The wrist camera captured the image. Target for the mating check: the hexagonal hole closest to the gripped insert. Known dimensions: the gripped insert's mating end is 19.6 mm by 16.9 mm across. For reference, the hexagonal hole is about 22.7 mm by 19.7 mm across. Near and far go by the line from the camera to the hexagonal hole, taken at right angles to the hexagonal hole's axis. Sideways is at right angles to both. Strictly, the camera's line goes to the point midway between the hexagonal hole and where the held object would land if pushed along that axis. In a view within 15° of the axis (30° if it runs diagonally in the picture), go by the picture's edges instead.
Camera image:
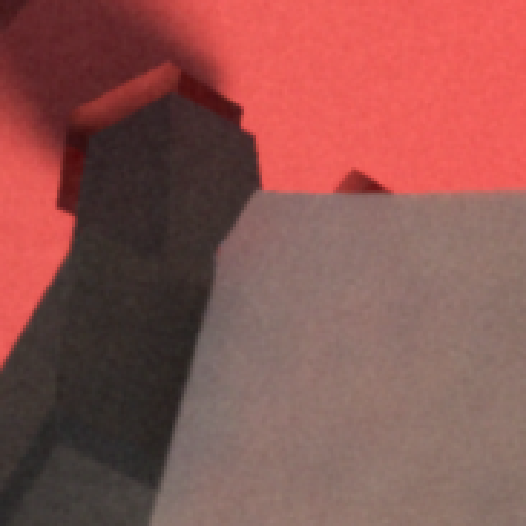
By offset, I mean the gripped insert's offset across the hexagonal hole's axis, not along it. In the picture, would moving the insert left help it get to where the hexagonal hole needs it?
Yes

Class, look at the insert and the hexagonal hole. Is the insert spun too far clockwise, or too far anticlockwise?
anticlockwise

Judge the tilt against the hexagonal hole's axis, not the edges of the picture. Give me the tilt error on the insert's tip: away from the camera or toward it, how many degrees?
Away from the camera, 18°

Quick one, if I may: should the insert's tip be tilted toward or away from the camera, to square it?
Toward

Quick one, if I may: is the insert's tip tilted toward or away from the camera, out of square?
Away

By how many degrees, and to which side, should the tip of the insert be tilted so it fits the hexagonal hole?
13° to the left

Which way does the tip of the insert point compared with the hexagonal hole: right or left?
Right
